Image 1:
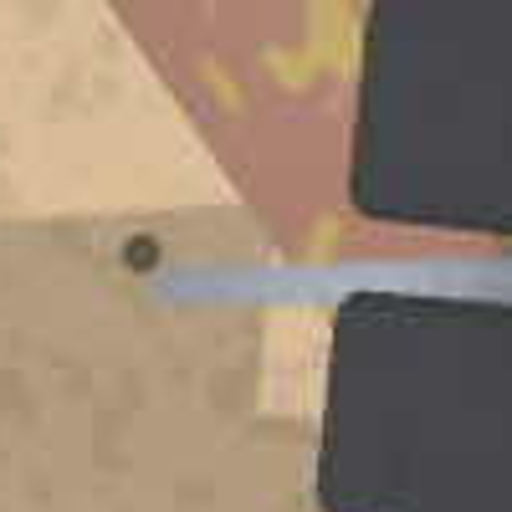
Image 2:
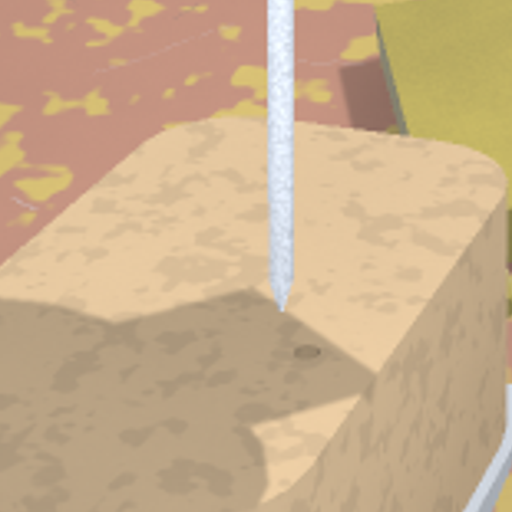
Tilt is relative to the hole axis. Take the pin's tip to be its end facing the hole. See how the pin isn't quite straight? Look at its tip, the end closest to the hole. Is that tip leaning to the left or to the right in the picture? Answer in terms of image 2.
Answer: Left
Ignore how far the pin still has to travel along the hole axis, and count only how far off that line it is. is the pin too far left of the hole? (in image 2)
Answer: yes
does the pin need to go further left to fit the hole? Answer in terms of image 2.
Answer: no
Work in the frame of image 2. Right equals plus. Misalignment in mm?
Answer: -2.3 mm
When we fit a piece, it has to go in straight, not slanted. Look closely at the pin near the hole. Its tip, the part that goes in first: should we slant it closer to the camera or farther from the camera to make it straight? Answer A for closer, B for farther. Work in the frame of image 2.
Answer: B
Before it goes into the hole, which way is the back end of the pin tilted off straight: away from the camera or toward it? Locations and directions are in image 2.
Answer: The back end is tilted 1.6° away from the camera.
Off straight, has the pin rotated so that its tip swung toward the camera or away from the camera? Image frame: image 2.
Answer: Toward the camera
